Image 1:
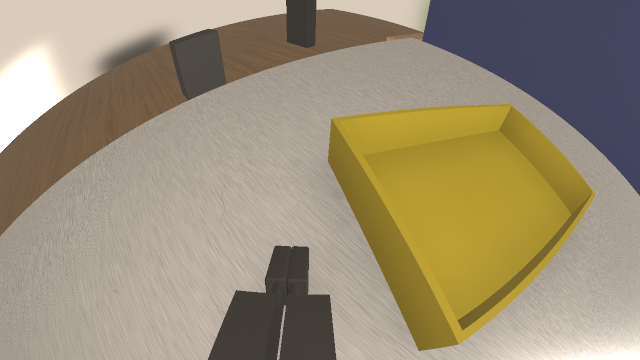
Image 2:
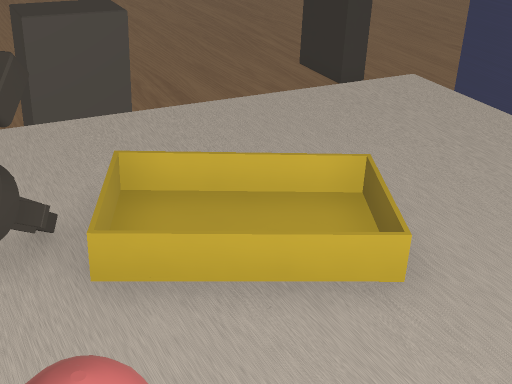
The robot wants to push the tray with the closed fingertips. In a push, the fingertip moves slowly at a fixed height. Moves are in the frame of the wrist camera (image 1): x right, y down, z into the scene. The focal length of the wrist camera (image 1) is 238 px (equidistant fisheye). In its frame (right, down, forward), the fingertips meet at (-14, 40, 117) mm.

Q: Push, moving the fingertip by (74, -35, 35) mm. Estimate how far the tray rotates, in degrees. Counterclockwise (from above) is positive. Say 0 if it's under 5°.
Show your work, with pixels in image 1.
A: The push goes from (291, 258) to (408, 187).
In image 1, it goes mostly right.
The center of mass is at (491, 186). Projected to the push's height, it's at (488, 189).
The push's line passes above the center of mass.
Pushing right, above the center of mass, turns it clockwise.
Answer: -6

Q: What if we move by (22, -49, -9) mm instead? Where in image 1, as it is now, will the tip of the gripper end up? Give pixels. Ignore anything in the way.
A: (336, 160)

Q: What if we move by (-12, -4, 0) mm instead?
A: (268, 250)

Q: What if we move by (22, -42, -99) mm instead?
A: (416, 157)

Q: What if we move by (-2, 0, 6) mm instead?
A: (290, 254)
